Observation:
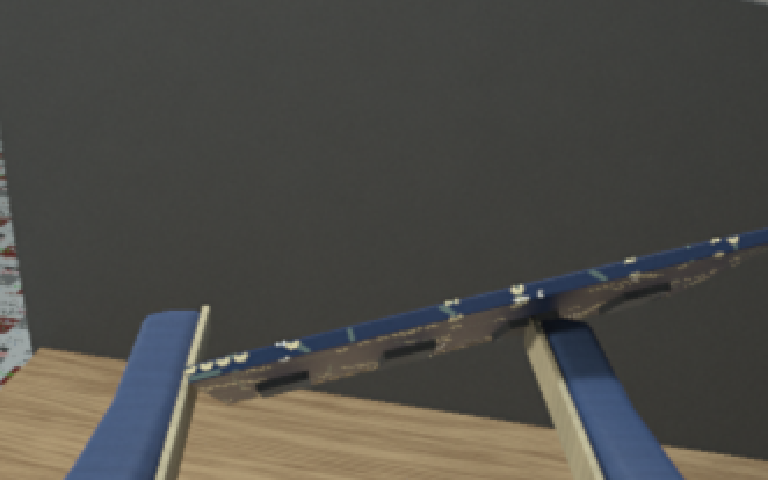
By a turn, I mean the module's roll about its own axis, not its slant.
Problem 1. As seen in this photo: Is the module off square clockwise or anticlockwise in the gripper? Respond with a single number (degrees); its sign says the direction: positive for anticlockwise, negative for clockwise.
14.7
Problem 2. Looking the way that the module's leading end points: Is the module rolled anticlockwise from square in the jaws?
Yes
